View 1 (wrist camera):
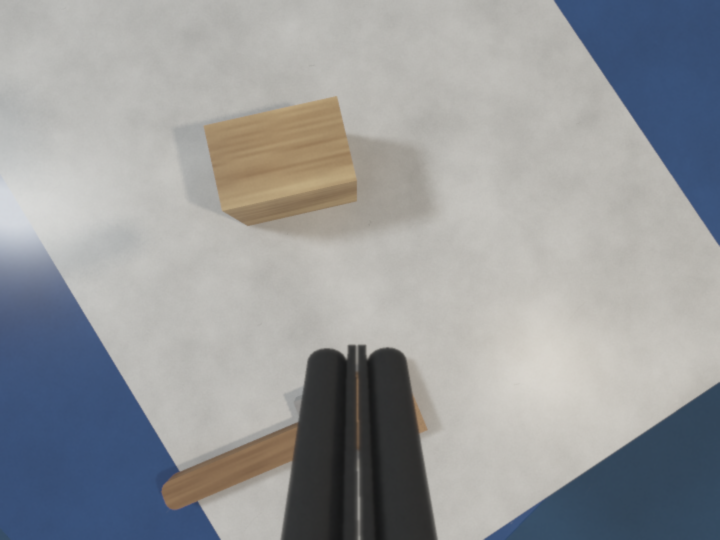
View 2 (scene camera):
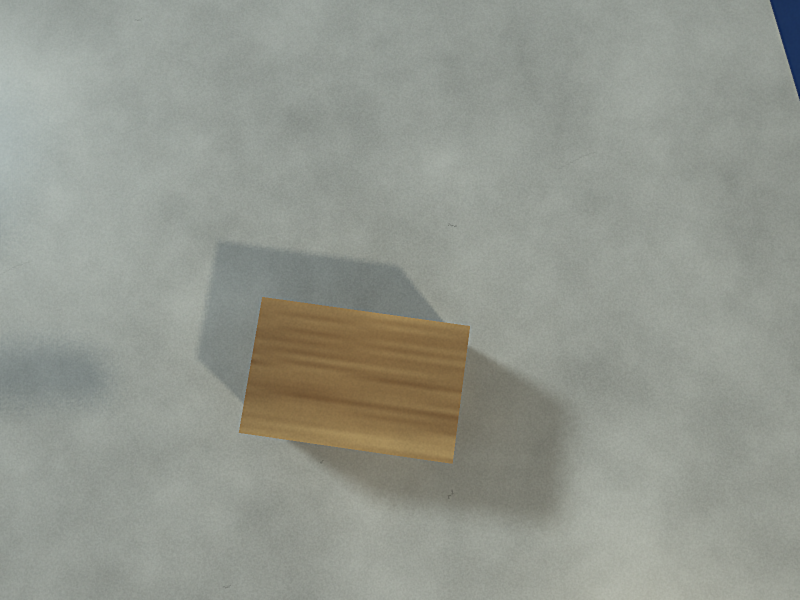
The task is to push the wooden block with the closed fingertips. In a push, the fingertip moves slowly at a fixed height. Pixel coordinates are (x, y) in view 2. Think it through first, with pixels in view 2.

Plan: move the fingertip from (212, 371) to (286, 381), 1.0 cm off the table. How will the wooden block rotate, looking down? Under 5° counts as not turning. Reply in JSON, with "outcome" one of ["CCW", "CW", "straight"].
Center of mass: (360, 381)
Looking along the push, its line passes 0.4 cm right of the center of mass.
That leaves almost no lever to turn it.
Answer: {"outcome": "straight"}
